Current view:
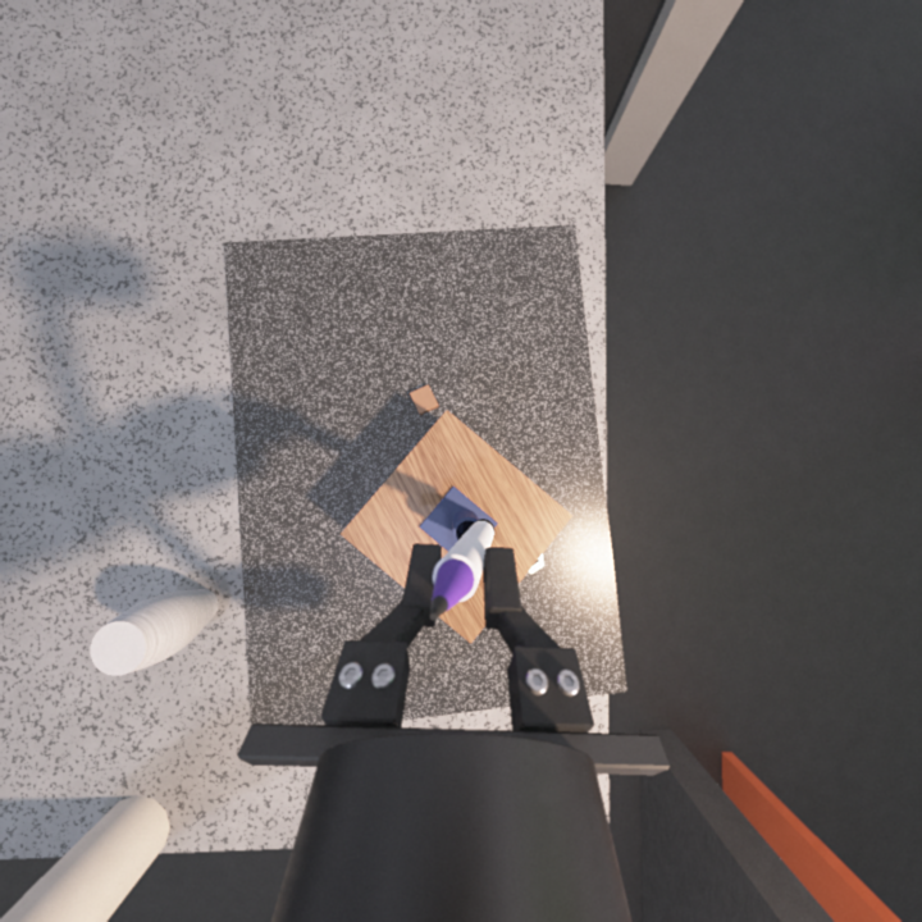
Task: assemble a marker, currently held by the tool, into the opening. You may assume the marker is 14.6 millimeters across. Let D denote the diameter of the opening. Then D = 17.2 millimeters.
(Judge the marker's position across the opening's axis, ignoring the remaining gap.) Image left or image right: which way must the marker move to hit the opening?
Image left

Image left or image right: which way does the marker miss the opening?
Image right

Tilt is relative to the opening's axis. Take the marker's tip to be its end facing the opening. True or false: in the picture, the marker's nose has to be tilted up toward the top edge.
True

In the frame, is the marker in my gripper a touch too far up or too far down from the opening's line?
up

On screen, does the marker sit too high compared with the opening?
Yes

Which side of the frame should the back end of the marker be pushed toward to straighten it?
Right
